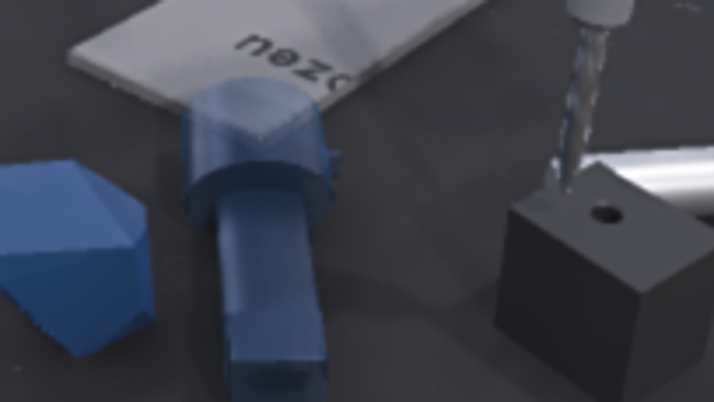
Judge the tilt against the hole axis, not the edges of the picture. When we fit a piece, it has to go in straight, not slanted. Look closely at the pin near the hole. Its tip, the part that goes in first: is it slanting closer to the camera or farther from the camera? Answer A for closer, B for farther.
A
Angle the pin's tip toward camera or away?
away
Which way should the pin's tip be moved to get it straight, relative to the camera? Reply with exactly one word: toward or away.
away
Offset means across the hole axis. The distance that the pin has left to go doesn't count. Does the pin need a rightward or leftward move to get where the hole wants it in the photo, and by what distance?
Rightward, 7 mm
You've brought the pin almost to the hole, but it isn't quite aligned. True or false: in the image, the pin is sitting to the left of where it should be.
True
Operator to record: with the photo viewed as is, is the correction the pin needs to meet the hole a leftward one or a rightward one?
Rightward
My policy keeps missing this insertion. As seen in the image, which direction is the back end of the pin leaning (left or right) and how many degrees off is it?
Right, 2 degrees
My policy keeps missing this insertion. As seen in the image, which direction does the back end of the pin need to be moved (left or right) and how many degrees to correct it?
Left, 2 degrees
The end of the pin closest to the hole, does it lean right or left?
It leans left.
